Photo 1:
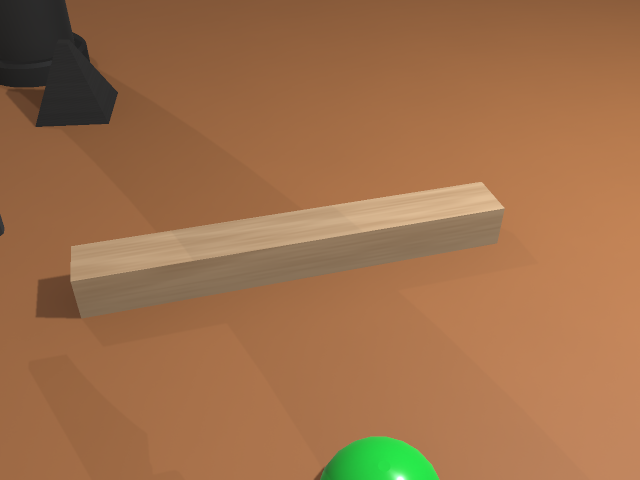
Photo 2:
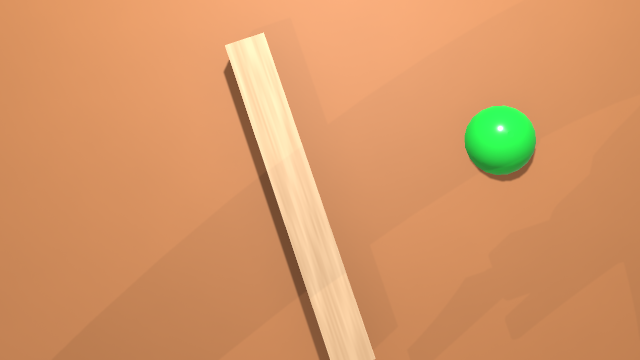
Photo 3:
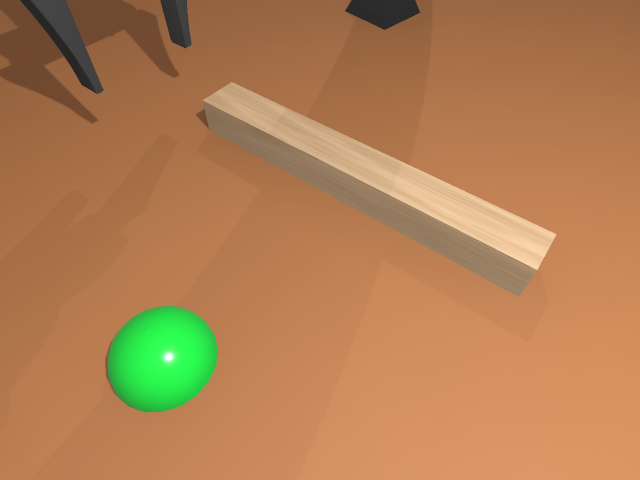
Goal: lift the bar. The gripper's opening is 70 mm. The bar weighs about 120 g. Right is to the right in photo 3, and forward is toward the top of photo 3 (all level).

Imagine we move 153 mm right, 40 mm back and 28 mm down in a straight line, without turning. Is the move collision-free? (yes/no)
no
